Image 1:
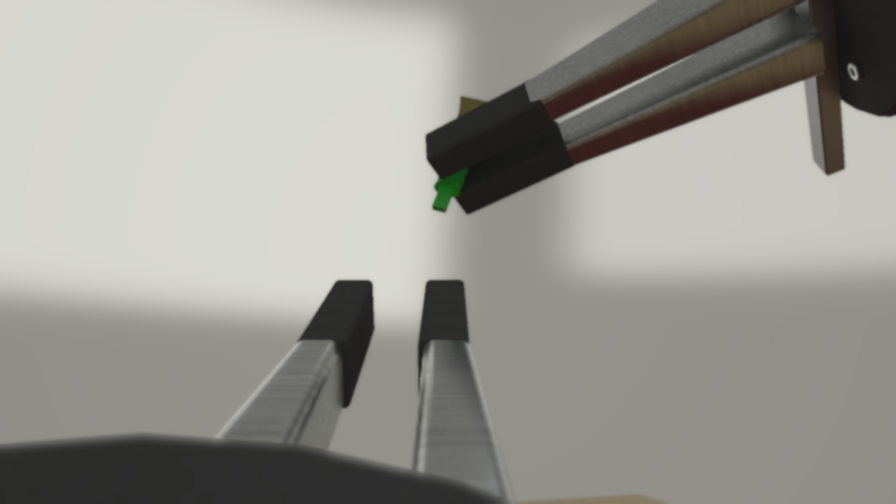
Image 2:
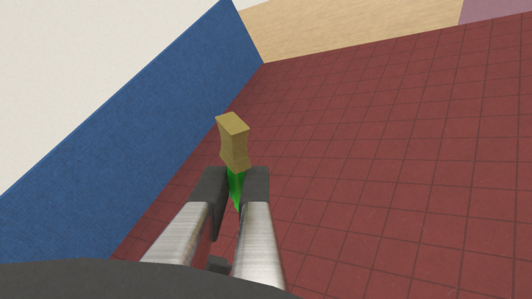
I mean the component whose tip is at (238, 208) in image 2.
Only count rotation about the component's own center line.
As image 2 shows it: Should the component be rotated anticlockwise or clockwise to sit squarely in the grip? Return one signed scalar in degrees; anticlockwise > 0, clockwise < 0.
-32
